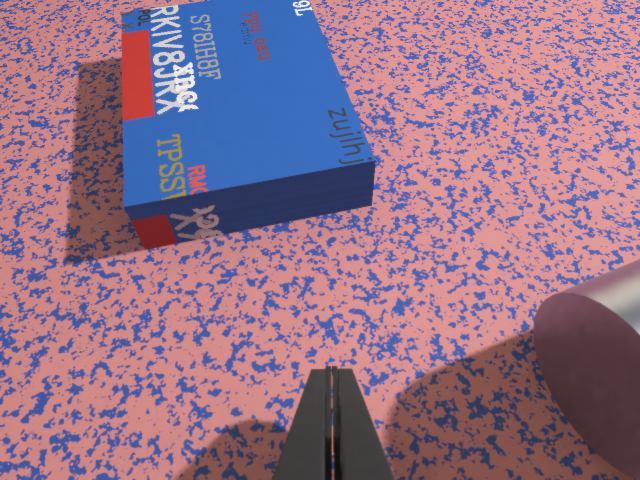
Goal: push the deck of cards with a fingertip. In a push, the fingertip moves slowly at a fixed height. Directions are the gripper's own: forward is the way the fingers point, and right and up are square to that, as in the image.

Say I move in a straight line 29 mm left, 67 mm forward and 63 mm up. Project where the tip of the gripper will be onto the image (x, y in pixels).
(238, 116)

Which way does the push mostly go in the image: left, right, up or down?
up

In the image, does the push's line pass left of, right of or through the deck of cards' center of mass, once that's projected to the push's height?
Through it

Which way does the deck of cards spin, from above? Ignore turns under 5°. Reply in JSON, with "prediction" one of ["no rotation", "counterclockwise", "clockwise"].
{"prediction": "no rotation"}

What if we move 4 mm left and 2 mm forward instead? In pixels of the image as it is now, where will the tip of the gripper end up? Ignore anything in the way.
(312, 387)

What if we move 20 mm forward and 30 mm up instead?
(330, 239)

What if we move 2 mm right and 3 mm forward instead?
(339, 385)
